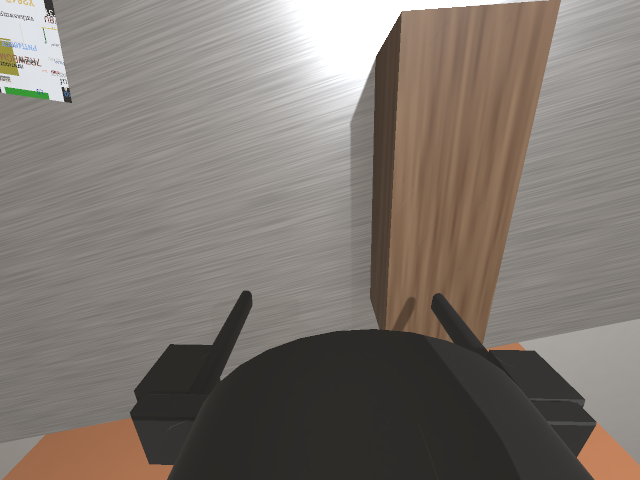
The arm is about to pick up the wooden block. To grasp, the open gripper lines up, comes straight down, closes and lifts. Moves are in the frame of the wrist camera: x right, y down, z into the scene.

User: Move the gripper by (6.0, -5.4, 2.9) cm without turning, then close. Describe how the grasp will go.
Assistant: It's held firmly, and lifts cleanly.

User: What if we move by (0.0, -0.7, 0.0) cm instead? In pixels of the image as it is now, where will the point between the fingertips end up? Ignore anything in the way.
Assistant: (341, 286)

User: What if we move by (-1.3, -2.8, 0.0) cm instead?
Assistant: (315, 245)

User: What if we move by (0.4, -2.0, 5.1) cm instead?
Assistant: (340, 254)

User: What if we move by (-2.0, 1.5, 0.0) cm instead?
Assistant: (302, 328)
